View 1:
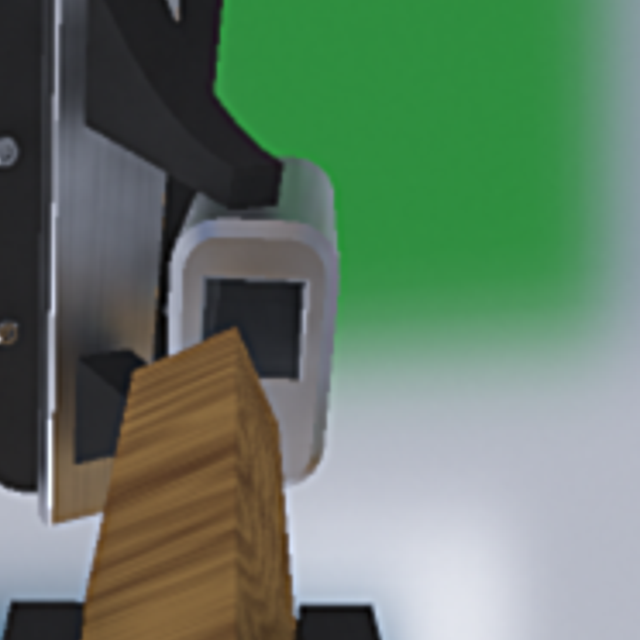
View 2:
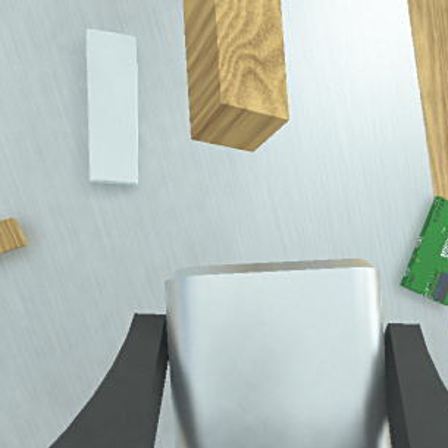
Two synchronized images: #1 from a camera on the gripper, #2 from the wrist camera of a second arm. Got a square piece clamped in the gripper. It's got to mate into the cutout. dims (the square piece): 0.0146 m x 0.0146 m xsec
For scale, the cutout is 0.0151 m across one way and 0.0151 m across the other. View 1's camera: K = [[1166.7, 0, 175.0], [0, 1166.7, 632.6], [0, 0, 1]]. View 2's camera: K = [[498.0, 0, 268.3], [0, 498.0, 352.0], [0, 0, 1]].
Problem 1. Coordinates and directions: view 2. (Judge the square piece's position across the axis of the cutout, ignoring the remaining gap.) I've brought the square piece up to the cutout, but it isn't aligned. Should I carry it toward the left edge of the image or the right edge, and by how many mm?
The left edge, 1.0 mm

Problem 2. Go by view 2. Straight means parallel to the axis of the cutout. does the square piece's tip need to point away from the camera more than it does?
yes

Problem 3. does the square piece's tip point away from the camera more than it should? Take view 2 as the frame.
no

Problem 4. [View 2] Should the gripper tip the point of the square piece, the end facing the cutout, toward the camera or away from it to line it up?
Away from it

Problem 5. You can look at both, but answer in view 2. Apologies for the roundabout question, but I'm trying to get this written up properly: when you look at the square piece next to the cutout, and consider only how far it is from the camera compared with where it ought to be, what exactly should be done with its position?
Move it farther from the camera

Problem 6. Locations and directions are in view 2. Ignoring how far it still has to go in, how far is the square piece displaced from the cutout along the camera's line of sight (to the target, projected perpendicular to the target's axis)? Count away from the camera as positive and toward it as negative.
-4.8 mm
